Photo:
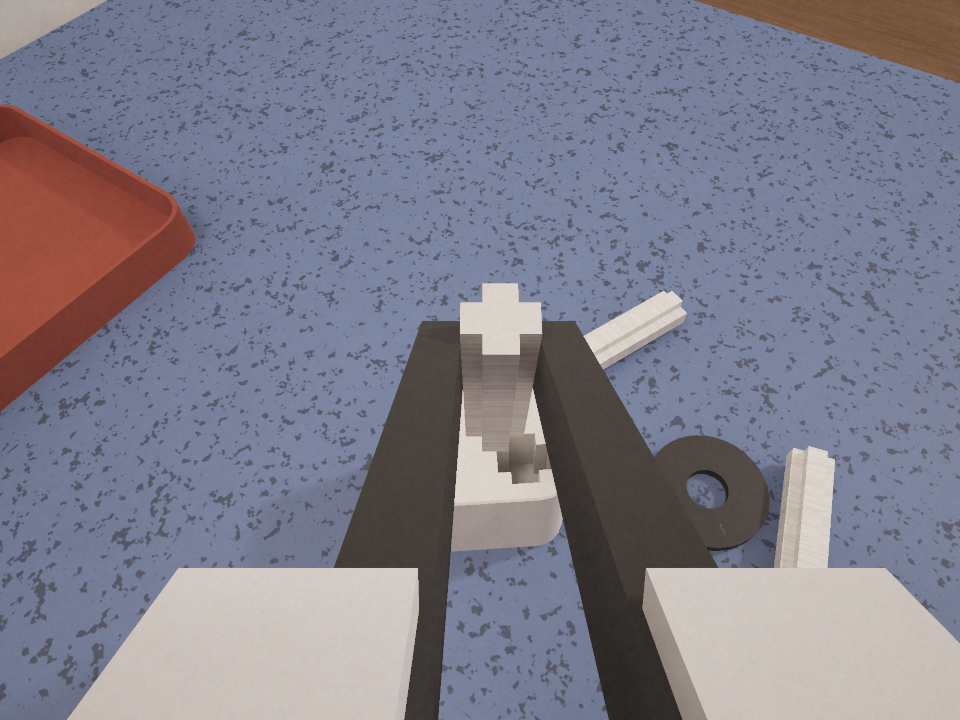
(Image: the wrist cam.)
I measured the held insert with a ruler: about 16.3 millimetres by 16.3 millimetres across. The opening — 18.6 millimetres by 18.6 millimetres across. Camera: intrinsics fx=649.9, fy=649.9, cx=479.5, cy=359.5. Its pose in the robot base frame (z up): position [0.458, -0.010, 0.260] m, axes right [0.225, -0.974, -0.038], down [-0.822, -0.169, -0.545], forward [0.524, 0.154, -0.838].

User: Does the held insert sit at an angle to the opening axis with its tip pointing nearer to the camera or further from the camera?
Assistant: Further
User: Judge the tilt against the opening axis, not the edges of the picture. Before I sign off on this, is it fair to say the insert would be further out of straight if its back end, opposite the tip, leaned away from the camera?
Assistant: No
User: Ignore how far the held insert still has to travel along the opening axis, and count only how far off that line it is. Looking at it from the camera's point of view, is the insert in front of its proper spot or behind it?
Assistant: front
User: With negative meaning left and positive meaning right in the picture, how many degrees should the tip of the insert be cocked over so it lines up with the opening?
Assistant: 2°
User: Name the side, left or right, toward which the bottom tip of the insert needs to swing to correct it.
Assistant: right
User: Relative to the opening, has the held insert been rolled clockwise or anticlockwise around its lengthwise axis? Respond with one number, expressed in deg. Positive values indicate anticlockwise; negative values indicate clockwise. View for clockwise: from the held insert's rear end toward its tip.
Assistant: -3
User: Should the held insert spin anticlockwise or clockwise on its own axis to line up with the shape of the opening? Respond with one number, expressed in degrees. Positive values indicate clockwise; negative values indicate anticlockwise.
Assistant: -3
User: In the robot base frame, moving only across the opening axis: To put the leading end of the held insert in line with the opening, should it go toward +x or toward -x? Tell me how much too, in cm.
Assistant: +x, 1.12 cm
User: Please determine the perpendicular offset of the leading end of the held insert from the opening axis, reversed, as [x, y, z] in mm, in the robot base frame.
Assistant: [11.2, -7.0, 0.0]
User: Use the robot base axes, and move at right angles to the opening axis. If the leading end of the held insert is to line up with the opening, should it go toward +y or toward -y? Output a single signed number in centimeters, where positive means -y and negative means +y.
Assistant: +0.70
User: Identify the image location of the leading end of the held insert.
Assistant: (494, 424)
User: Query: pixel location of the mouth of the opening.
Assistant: (523, 458)
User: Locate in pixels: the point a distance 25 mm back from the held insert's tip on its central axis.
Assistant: (496, 388)
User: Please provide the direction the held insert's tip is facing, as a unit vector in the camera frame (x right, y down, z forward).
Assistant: [0.00, 0.44, 0.90]
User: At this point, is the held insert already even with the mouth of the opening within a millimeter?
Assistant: No
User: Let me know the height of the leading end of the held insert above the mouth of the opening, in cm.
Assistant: 4.39 cm
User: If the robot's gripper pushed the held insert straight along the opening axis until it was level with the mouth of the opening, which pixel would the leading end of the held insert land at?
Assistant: (497, 483)
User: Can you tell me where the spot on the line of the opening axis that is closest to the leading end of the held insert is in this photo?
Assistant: (526, 395)
